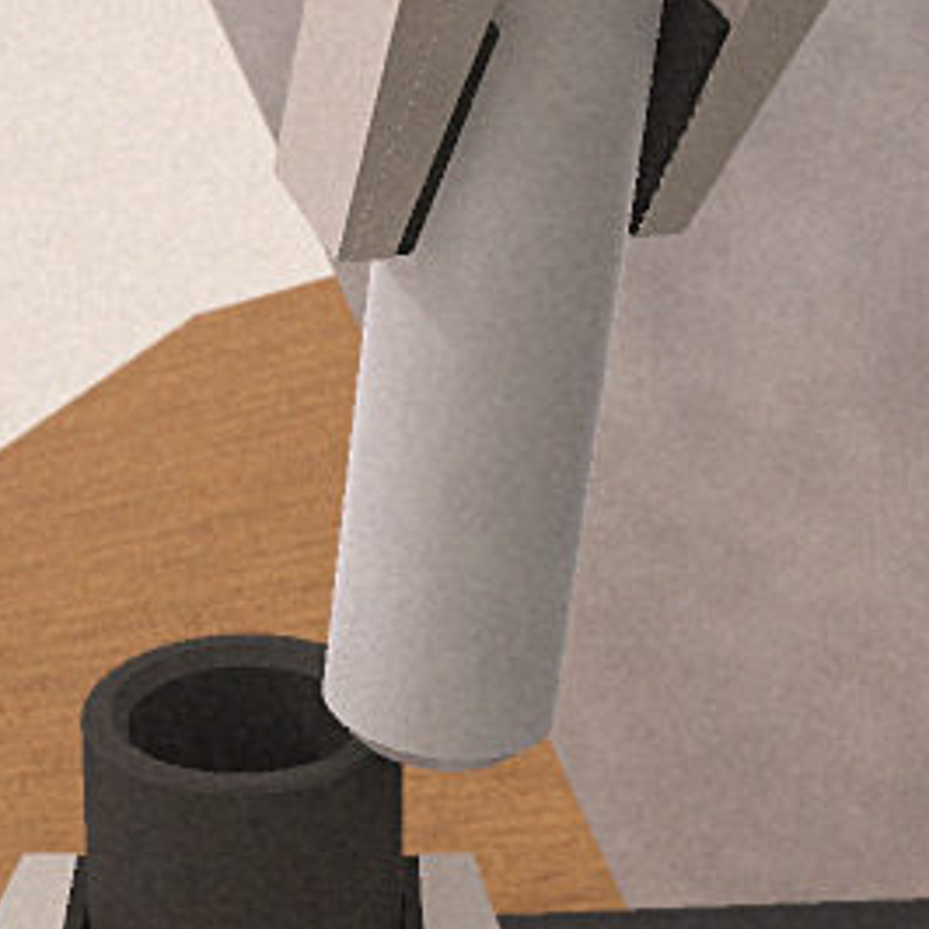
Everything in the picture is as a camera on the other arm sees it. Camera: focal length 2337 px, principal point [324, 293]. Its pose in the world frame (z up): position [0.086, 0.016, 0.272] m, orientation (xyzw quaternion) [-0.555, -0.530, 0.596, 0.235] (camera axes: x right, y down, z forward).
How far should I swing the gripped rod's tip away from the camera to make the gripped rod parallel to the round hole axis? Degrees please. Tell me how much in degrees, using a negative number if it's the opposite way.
0

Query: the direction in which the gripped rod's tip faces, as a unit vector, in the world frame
[0.03, -0.52, -0.86]

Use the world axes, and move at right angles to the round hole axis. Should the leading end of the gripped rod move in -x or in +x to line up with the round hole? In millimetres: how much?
2.8 mm -x

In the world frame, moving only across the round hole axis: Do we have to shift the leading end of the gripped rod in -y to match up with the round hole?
yes

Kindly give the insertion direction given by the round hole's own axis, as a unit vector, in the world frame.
[0.00, -0.43, -0.90]

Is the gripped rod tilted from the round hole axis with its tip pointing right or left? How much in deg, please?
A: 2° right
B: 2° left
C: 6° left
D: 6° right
C

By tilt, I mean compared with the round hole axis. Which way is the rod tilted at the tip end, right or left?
Left

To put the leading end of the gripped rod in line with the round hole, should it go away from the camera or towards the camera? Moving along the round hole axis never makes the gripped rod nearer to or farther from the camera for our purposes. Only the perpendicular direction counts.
away

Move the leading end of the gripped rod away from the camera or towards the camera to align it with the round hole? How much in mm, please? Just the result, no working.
6.5 mm away

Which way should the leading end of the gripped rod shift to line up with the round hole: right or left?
left

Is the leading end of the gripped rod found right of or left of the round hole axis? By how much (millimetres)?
13.1 mm right
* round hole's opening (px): [243, 705]
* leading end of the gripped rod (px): [435, 726]
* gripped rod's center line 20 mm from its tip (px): [471, 450]
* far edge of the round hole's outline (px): [247, 651]
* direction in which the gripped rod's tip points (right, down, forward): [-0.10, 0.94, 0.32]
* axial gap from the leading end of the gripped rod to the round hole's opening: 2.0 mm
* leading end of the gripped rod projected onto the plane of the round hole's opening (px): [434, 753]
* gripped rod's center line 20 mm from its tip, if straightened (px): [440, 449]
